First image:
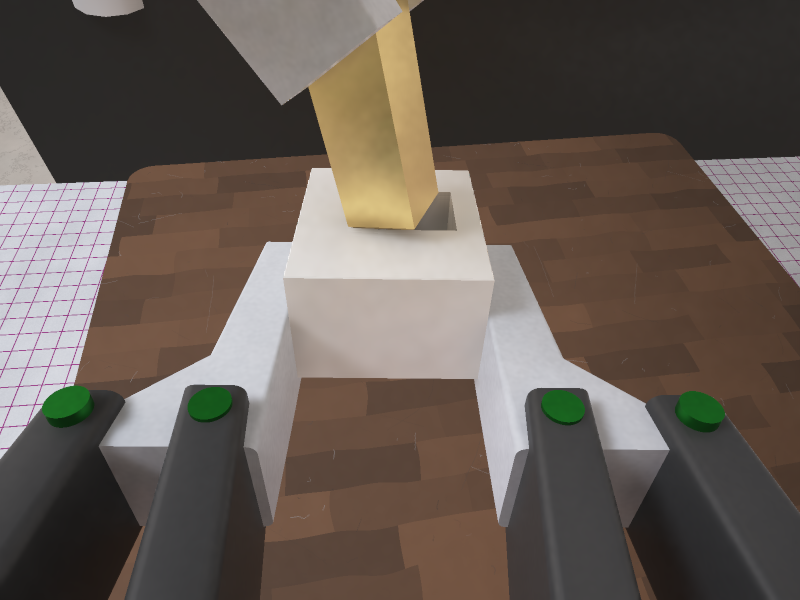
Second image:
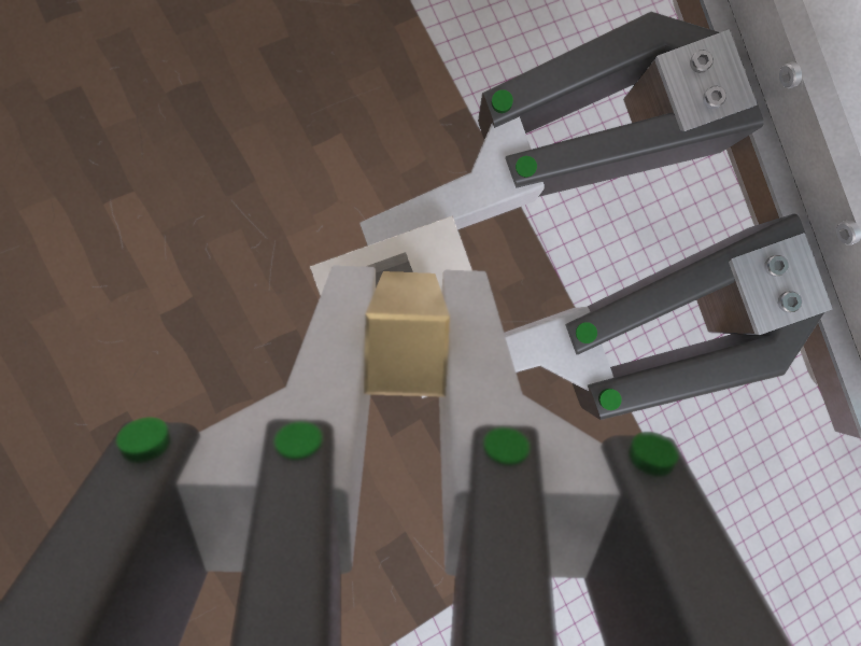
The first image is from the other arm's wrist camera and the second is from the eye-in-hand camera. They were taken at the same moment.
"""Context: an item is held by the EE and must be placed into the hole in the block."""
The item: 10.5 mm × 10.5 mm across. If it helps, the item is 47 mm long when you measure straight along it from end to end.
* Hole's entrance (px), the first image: (416, 209)
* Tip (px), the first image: (394, 212)
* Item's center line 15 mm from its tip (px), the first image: (373, 113)
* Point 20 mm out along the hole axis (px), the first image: (422, 77)
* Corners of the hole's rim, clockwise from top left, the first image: (379, 191), (450, 192), (457, 230), (377, 229)
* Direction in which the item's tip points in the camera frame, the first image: [0.19, 0.78, 0.59]
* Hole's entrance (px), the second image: (388, 287)
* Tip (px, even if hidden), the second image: (408, 297)
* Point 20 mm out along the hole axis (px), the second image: (380, 279)
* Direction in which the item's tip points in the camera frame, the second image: [-0.03, -0.20, 0.98]
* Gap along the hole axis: 0.0014 m
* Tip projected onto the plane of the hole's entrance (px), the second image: (408, 297)
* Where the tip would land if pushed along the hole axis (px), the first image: (394, 220)
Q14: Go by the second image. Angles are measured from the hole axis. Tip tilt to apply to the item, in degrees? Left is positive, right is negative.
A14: -2°
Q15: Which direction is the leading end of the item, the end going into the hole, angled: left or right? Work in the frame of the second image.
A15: left
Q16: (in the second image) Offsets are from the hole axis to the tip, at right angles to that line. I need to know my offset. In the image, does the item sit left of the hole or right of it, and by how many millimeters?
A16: Right of it, 4.1 mm
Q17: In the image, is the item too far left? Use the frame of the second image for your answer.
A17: No
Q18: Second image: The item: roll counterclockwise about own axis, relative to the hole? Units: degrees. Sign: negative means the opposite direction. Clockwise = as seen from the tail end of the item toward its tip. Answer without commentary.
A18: -22
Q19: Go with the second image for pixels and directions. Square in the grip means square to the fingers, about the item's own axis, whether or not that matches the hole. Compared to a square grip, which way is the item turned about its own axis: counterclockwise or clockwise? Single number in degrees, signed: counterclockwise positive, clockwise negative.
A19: 0
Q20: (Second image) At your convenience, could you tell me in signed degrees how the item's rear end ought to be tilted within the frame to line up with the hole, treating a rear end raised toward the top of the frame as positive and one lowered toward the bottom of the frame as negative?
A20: +12°
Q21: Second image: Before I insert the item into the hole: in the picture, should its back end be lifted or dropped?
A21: Lifted
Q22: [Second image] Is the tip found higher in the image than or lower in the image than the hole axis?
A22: Lower
